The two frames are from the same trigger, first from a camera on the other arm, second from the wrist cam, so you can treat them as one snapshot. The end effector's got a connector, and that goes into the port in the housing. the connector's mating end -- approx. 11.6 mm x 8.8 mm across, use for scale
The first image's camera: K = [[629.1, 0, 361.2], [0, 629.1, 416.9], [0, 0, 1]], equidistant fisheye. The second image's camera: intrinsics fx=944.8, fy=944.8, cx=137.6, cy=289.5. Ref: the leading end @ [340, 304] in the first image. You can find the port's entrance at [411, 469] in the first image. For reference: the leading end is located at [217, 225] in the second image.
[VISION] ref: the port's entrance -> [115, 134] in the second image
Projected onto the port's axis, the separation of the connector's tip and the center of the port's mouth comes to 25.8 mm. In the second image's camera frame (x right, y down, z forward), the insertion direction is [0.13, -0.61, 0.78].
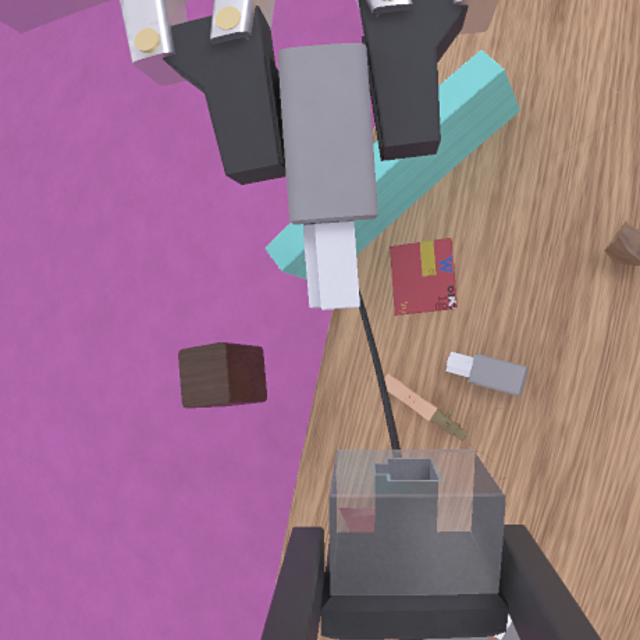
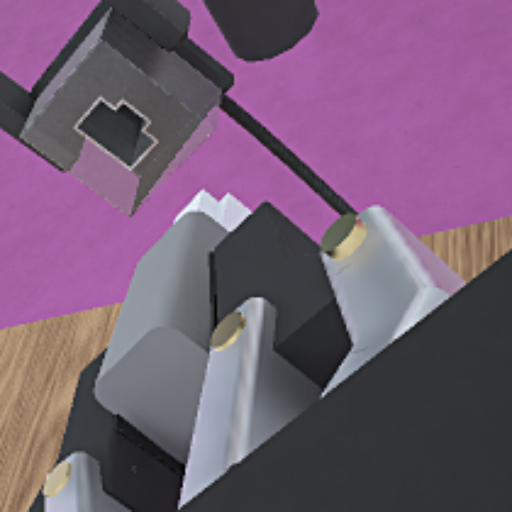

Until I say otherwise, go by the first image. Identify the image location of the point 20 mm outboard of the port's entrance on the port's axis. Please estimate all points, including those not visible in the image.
[413, 344]

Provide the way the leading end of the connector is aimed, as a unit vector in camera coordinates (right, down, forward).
[0.07, 0.95, 0.30]

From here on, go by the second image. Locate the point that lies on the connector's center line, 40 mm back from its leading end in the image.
[185, 374]

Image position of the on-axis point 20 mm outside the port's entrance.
[98, 193]

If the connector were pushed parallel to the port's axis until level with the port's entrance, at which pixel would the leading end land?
[226, 144]

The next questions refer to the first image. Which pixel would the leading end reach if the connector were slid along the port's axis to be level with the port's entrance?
[341, 445]

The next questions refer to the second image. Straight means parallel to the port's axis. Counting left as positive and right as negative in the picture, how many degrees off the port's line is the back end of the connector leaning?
4°

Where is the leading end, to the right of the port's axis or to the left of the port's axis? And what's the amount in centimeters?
right, 1.98 cm

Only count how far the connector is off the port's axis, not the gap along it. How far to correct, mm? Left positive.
19.8 mm

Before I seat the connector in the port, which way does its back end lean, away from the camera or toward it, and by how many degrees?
Toward the camera, by 6 degrees.
